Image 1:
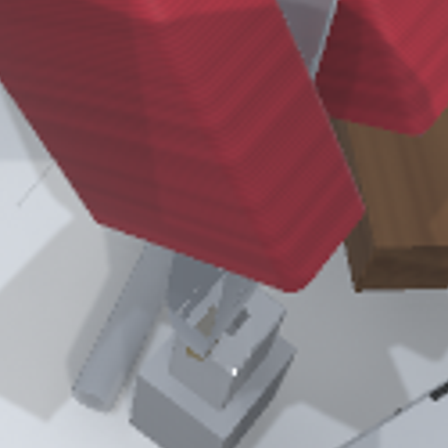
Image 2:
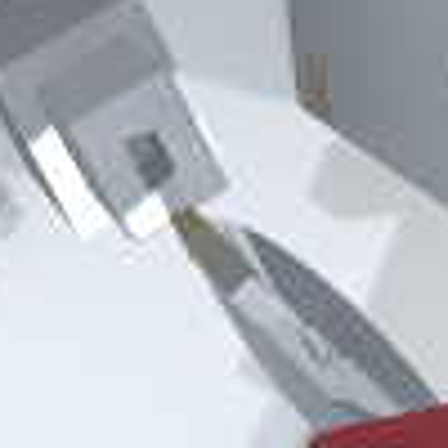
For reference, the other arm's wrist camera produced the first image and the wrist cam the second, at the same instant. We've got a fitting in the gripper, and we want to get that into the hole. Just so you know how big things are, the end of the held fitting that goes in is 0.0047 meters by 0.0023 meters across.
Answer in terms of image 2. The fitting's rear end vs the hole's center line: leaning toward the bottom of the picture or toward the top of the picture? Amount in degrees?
5 degrees down
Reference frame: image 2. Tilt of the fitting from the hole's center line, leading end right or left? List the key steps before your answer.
Leading end at (185, 225)
30 mm back along its center line: (343, 380)
If it were straight, that would be at (315, 355)
The difference has a component of 29.0 px right
At about 13.23 px/mm, that's 29.0 / 13.23 = 2.2 mm
Its rear end leans asin(2.2 / 30) = 4° that way, so its leading end points left
Final answer: Left
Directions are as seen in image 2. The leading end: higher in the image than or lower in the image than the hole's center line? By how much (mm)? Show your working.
Leading end at (185, 225), hole at (151, 159)
Gap along the axis ≈ 1.0 mm
Pushed straight in, it lands at (182, 221)
Its miss has a component of 66.2 px toward the bottom of the picture
Scale that way ≈ 11.12 px/mm
Offset = 66.2 / 11.12 = 6.0 mm
Final answer: 6.0 mm lower
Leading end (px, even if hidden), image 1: (202, 348)
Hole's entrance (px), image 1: (232, 318)
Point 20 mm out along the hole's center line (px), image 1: (258, 241)
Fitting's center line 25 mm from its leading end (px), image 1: (222, 272)
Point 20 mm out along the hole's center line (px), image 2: (228, 233)
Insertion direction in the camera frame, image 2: [-0.46, -0.14, 0.88]
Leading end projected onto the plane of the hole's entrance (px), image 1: (202, 351)
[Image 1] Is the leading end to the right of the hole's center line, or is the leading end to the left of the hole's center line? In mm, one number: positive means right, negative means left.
-2.6
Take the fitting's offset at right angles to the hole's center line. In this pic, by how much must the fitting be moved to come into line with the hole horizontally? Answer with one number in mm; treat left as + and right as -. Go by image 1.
-2.6 mm
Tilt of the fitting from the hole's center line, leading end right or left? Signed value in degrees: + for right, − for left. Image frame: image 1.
1
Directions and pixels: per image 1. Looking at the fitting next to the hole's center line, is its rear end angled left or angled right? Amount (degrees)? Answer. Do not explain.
1 degree left
